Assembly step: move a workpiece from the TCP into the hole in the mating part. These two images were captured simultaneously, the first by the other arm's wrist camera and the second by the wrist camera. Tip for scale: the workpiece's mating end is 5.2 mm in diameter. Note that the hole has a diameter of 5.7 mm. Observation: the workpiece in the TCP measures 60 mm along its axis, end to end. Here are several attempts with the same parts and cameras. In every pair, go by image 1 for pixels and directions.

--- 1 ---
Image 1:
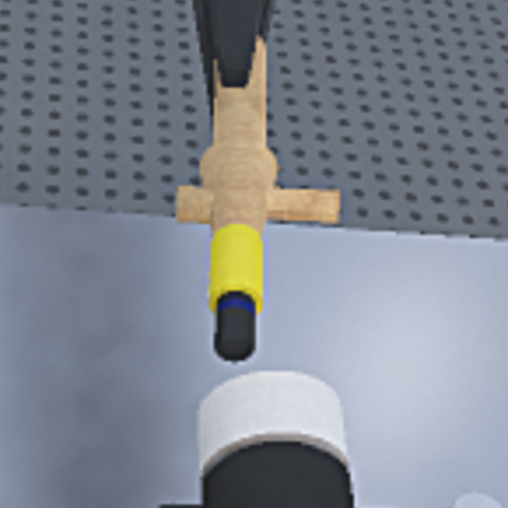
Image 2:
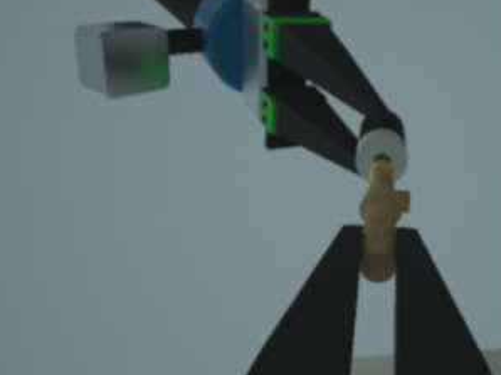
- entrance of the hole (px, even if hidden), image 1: [269, 415]
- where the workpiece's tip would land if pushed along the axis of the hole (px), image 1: [239, 417]

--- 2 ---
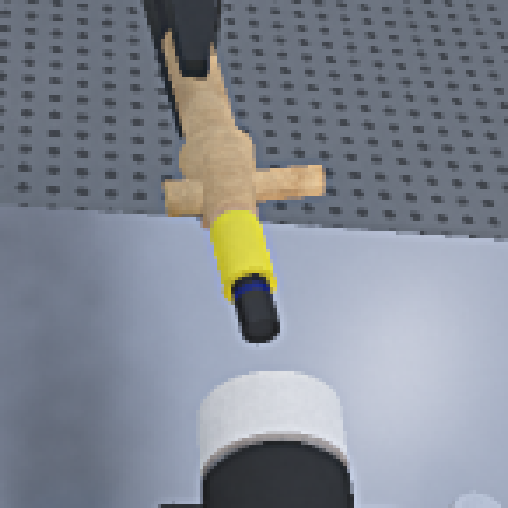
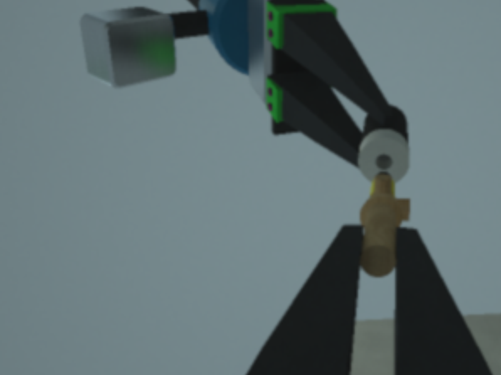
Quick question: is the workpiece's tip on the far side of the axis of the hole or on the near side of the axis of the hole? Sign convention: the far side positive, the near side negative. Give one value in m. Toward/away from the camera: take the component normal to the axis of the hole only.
0.000
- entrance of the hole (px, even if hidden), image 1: [269, 415]
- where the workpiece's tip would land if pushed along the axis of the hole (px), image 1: [269, 416]

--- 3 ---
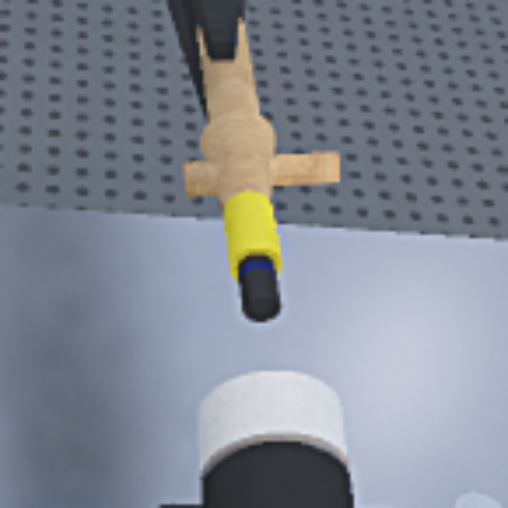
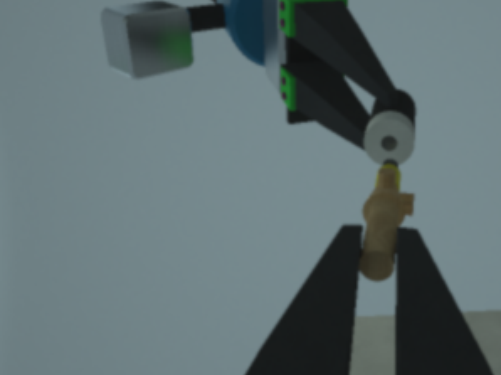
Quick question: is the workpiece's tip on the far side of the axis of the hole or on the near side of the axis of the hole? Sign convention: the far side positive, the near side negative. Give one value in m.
0.001
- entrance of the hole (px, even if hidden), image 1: [269, 415]
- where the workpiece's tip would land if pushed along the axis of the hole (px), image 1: [272, 421]

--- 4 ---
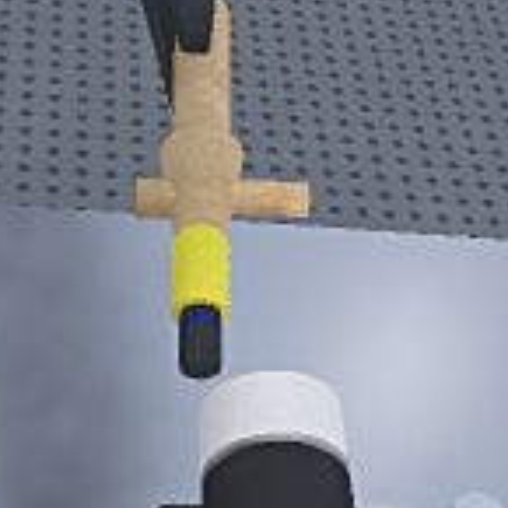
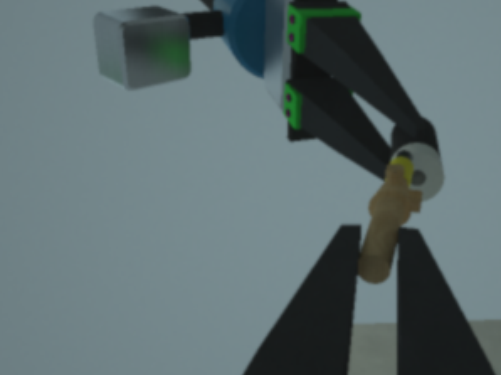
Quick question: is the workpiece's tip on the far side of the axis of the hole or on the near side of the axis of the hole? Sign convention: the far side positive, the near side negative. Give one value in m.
-0.006
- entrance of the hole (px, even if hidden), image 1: [269, 415]
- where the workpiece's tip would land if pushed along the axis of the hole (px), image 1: [201, 392]

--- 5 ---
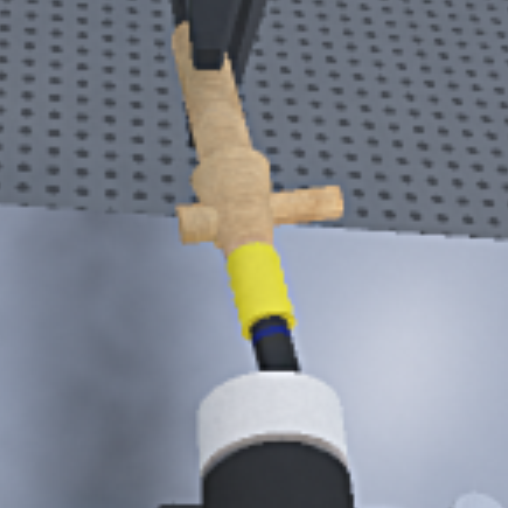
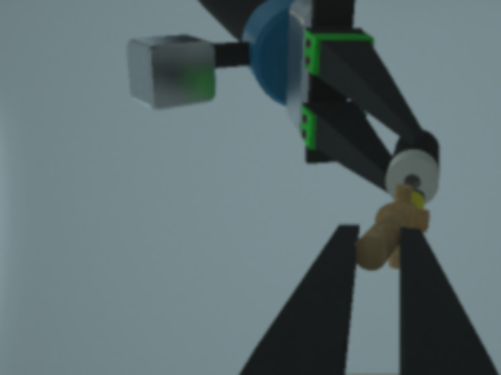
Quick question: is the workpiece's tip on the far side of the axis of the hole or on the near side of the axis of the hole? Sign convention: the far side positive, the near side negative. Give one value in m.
0.002
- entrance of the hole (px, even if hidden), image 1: [269, 415]
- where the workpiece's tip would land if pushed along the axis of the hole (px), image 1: [286, 425]

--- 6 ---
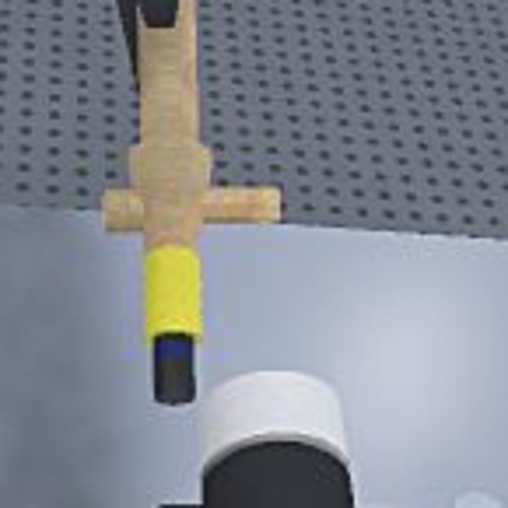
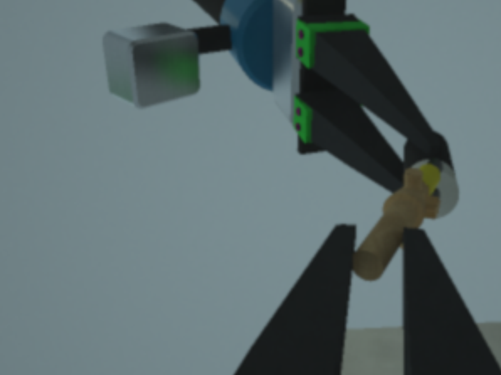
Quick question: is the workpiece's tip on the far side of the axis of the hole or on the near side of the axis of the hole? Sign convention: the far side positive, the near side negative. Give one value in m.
-0.001
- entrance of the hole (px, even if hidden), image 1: [269, 415]
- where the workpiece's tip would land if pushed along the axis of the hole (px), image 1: [175, 416]
